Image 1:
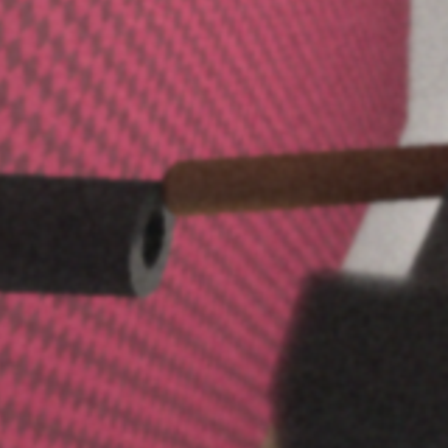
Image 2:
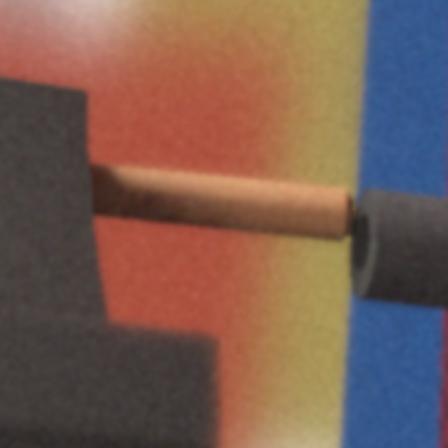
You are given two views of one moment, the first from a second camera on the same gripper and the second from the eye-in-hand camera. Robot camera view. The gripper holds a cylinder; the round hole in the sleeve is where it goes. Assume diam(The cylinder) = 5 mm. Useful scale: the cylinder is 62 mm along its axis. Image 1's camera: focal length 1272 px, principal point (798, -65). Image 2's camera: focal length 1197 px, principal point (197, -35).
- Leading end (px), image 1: (169, 189)
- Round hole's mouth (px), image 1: (153, 238)
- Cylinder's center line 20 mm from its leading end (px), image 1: (401, 173)
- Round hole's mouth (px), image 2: (362, 243)
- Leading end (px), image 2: (351, 216)
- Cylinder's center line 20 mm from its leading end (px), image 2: (141, 194)
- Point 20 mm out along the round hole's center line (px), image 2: (145, 215)
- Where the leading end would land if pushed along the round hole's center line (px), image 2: (355, 216)
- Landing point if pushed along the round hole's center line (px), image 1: (164, 188)
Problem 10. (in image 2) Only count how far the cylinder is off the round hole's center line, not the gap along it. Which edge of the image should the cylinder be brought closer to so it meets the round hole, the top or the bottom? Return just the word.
bottom
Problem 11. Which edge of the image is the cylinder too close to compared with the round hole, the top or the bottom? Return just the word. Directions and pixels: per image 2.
top
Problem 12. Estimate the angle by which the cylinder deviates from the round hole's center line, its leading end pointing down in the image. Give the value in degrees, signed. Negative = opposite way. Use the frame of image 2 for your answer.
-1
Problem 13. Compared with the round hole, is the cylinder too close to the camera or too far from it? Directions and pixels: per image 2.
Too far
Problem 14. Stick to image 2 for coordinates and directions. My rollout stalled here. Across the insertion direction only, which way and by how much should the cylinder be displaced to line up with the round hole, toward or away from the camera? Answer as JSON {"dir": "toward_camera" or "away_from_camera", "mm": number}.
{"dir": "toward_camera", "mm": 3.6}
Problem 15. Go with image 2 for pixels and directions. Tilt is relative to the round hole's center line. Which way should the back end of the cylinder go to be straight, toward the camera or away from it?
Toward the camera, by 8°.
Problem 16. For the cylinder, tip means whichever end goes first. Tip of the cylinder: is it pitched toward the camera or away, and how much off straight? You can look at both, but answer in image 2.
Toward, 8°
